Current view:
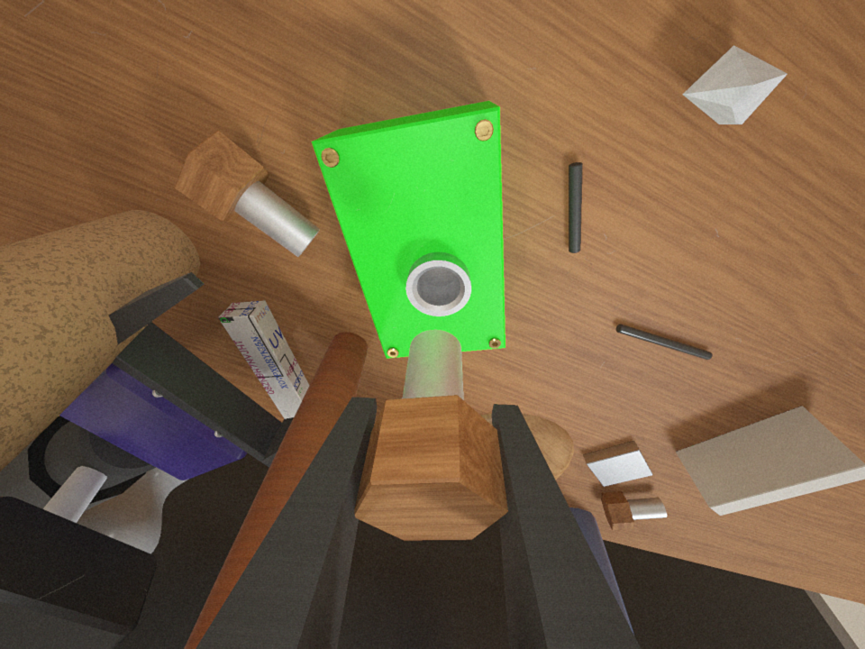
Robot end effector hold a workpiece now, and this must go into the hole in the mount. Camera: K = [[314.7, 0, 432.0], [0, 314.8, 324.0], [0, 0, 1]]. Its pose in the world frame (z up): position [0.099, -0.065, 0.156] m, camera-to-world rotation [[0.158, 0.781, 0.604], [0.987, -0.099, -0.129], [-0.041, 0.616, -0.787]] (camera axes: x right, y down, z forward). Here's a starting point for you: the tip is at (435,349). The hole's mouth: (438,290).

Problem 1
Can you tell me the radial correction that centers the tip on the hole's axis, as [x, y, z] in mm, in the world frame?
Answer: [-0.7, 0.1, 0.0]
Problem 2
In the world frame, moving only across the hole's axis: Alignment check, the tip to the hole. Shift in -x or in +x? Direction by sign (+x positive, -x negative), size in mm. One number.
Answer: -1
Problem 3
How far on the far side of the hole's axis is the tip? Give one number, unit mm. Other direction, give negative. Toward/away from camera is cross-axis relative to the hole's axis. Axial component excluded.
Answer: 1
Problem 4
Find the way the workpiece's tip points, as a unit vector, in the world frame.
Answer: [0.00, 0.00, -1.00]
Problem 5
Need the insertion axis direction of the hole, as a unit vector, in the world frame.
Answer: [0.00, 0.00, -1.00]
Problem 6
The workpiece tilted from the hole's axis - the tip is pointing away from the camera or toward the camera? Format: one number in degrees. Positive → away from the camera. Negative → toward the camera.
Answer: 0
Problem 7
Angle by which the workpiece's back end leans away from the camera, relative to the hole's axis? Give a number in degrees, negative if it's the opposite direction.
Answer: 0
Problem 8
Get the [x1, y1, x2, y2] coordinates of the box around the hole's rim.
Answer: [416, 270, 460, 308]
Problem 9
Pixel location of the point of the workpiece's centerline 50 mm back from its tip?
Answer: (427,512)
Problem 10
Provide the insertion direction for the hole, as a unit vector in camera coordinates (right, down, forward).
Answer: [0.04, -0.62, 0.79]
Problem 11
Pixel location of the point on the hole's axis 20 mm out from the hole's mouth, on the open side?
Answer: (437,318)
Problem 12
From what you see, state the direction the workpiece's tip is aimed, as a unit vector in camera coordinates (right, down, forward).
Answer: [0.04, -0.62, 0.79]
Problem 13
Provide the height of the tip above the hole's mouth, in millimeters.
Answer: 36 mm
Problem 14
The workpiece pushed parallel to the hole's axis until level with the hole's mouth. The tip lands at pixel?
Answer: (438,291)
